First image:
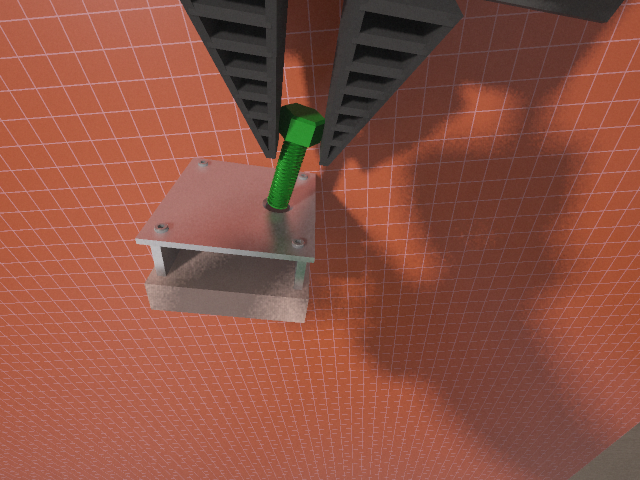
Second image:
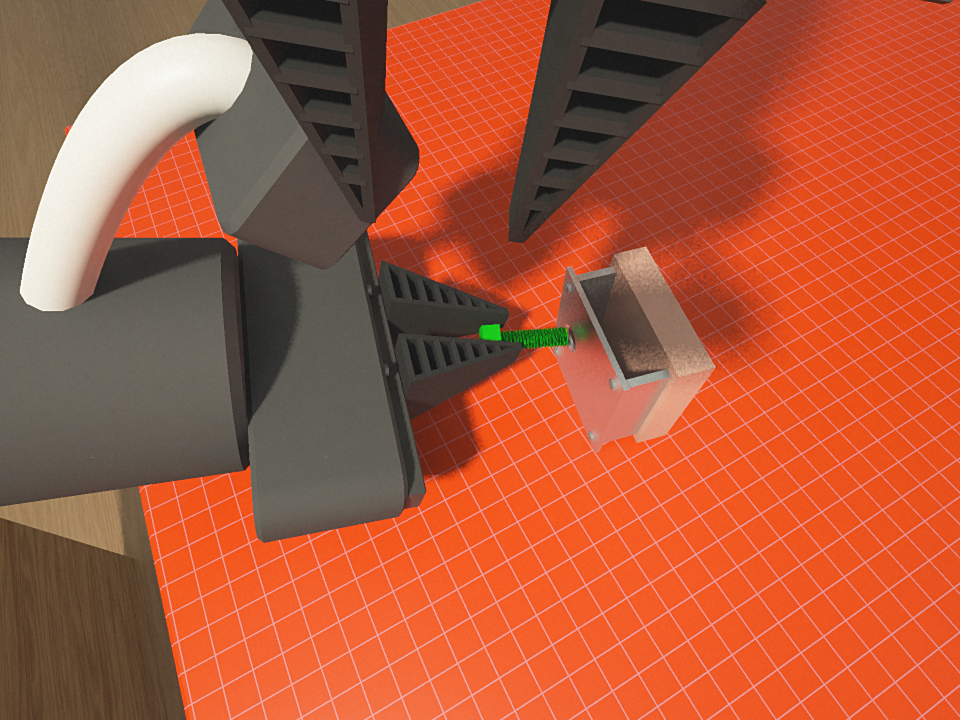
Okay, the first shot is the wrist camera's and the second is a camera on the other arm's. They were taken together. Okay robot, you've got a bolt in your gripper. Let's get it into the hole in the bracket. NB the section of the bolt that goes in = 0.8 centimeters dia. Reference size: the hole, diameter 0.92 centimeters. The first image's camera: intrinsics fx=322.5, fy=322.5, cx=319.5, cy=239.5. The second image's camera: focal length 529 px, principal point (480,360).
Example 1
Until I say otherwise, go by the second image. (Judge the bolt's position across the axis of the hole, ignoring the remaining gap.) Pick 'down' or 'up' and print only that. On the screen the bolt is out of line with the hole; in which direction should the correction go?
down
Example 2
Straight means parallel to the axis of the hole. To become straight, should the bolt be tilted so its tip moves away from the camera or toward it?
It should be tilted so its tip moves away from the camera.
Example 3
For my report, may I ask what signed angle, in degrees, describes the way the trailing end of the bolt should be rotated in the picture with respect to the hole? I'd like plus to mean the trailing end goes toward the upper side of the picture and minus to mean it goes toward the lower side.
-10°
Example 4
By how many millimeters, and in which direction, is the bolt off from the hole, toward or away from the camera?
2.4 mm toward the camera
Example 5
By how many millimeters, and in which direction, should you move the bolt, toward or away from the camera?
2.4 mm away from the camera
